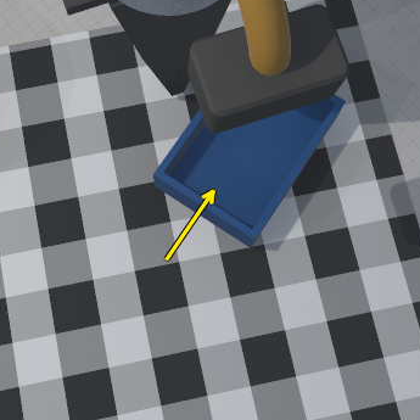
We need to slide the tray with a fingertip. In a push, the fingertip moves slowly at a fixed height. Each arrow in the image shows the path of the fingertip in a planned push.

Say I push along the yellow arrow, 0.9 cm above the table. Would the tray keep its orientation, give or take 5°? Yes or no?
Yes
